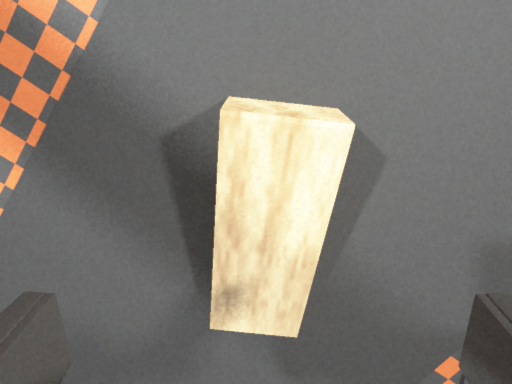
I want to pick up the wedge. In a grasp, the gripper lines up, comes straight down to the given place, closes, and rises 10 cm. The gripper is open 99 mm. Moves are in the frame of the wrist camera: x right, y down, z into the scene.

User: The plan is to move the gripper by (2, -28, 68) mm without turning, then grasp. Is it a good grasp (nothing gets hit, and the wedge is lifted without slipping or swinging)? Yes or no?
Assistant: Yes

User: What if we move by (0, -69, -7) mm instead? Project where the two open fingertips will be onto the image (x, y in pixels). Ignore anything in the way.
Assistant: (50, 42) and (481, 37)

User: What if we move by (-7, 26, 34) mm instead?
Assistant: (94, 371) and (389, 373)

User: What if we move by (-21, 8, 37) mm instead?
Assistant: (59, 313) and (345, 314)
